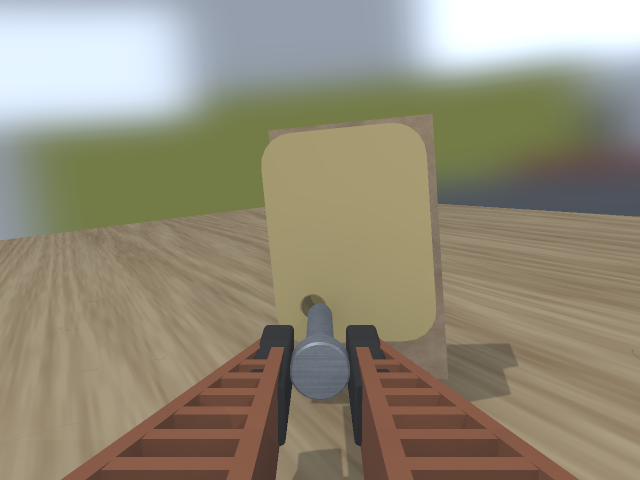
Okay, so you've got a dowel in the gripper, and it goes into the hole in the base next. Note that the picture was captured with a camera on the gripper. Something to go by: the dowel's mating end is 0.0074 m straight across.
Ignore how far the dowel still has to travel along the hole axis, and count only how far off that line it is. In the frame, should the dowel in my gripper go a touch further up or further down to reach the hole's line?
up
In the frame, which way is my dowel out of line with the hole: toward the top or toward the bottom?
bottom
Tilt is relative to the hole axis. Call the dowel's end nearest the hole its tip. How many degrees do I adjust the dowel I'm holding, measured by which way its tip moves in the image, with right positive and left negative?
11°
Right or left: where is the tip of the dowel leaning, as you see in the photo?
left
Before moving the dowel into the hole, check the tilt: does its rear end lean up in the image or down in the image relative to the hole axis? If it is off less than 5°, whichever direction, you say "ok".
ok
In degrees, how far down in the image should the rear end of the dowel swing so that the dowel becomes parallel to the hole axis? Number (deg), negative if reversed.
1
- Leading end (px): [319, 315]
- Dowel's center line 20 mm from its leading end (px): [319, 336]
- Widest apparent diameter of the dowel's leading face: 24 px
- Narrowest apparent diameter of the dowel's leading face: 23 px
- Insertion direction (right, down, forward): [0.19, -0.16, 0.97]
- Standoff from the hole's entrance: 2.0 mm
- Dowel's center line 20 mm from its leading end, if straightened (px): [306, 337]
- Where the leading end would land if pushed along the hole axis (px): [321, 313]
